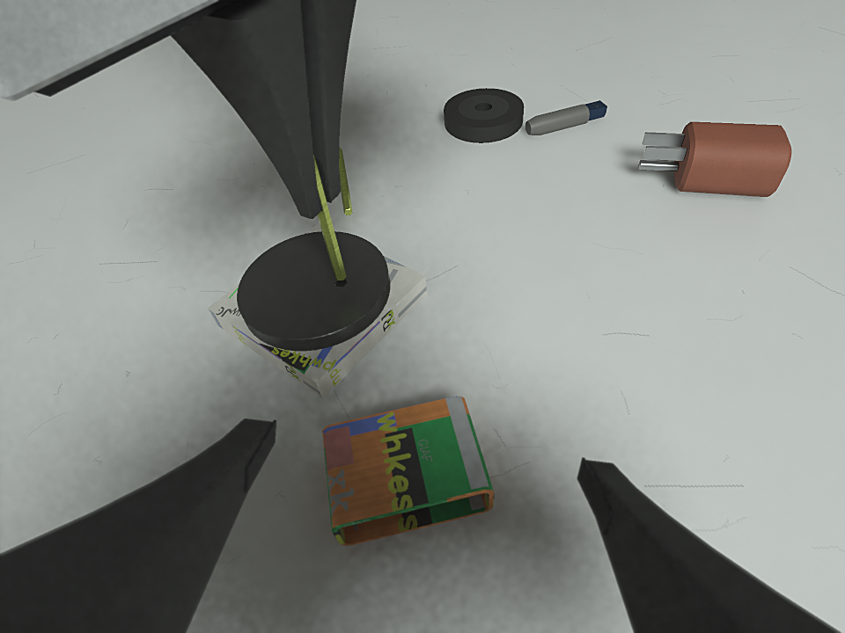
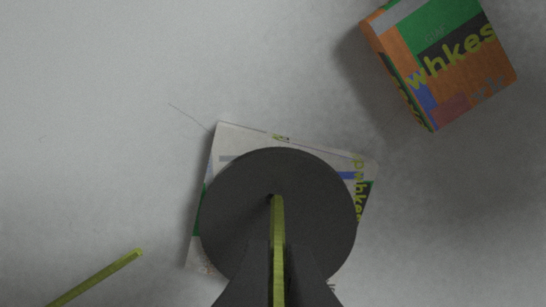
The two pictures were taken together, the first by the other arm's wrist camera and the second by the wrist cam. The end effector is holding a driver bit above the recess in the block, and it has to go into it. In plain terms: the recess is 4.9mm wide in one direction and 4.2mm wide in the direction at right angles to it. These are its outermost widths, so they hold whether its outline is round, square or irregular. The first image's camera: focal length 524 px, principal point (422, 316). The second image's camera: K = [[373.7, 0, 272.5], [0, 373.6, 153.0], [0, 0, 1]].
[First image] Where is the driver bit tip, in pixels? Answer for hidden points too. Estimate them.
(341, 277)

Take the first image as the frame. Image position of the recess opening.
(341, 282)

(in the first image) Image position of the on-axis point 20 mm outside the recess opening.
(330, 245)

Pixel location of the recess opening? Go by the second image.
(271, 199)

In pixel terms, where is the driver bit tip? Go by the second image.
(277, 199)

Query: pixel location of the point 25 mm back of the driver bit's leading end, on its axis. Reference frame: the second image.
(277, 231)

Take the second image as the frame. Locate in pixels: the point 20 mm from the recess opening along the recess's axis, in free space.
(270, 223)

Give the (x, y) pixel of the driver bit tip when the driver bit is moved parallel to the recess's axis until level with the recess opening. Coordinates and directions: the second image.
(277, 193)

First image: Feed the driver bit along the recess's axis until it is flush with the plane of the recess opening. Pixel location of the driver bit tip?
(343, 287)

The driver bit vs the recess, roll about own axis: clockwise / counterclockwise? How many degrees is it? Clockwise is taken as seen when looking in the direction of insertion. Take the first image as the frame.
7 degrees counterclockwise

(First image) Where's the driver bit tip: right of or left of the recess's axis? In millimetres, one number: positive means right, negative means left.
0.5

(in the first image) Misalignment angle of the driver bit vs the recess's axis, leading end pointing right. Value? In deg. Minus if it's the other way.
0

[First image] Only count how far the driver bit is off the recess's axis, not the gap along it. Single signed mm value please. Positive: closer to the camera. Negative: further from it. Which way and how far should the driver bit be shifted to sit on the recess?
-3.4

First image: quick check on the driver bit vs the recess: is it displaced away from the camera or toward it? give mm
toward the camera, 3.4 mm
